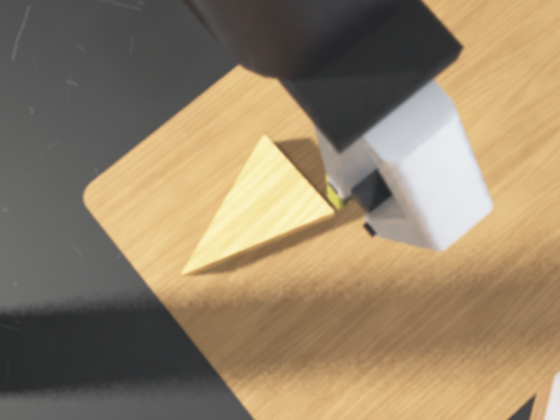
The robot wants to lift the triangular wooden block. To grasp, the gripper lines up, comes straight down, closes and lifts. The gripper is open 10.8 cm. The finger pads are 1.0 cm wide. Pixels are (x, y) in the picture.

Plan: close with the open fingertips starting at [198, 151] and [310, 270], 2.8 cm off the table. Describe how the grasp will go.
The fingers miss it, and close on air.
